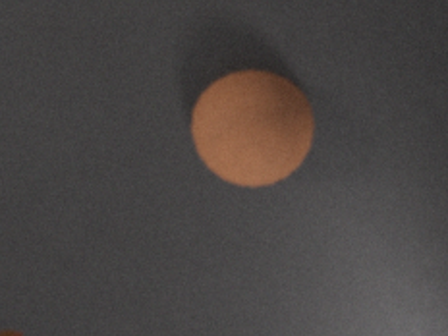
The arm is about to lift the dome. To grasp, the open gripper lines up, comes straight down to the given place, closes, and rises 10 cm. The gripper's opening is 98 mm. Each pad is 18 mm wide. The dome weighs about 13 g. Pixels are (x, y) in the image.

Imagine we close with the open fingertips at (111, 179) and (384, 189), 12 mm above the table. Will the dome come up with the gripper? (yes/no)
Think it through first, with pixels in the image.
Way in: clear.
The fingers overlap it by 8 mm from their tips.
They meet a corner or a slope.
That's too steep for friction to hold.
Answer: no
